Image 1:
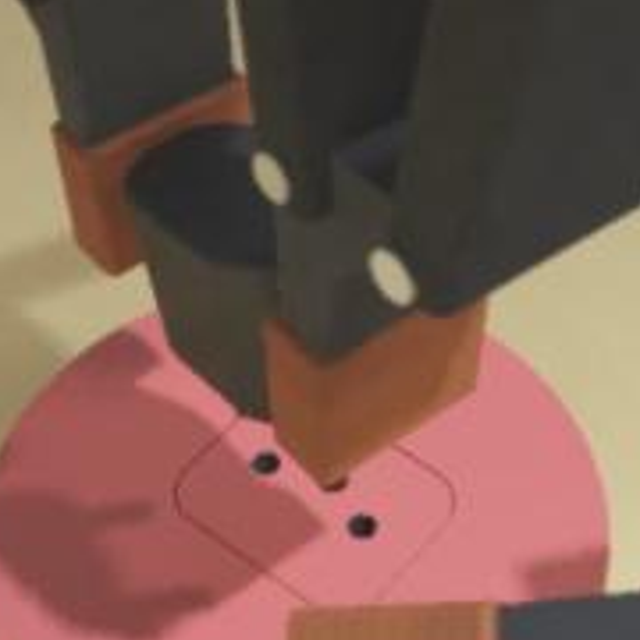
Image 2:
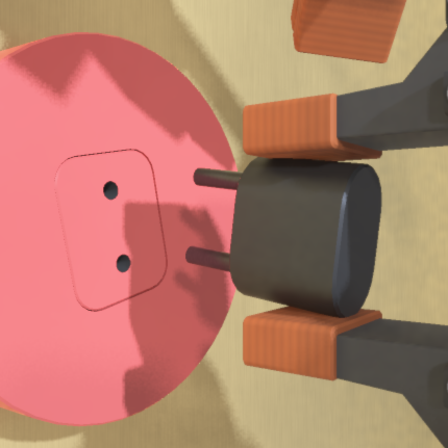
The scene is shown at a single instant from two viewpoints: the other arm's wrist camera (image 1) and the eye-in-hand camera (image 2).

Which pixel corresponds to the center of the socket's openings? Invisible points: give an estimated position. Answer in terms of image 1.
[313, 494]

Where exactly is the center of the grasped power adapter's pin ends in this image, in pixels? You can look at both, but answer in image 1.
[290, 445]

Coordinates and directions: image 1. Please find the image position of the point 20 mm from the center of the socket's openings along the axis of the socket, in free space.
[309, 414]

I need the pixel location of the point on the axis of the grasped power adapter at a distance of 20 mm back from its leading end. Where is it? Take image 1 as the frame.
[268, 340]

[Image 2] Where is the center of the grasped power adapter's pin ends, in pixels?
[193, 215]

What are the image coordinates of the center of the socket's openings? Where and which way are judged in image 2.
[117, 227]

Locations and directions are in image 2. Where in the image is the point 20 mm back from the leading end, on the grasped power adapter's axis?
[261, 226]

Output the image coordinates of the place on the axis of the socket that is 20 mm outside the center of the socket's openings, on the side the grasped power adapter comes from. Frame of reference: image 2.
[174, 227]

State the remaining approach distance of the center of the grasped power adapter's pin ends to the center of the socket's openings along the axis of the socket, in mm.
20.7 mm

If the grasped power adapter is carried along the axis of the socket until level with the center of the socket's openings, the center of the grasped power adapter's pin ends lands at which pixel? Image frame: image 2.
[134, 215]

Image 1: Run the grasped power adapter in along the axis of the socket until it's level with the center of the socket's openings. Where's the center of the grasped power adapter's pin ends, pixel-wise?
[295, 526]

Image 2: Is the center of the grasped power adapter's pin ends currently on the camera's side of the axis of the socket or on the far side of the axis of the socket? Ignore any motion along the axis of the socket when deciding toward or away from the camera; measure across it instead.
Far side

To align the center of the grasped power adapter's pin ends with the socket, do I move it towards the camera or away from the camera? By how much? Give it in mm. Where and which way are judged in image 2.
5.7 mm towards

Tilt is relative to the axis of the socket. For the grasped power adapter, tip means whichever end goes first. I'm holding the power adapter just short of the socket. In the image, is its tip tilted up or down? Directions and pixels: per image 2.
Up

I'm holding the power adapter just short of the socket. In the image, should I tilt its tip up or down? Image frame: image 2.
Down

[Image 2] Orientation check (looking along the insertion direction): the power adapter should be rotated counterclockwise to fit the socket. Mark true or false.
True

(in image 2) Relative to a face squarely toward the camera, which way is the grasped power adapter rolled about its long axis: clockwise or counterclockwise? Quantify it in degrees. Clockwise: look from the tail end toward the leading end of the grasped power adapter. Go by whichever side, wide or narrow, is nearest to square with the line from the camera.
6 deg counterclockwise
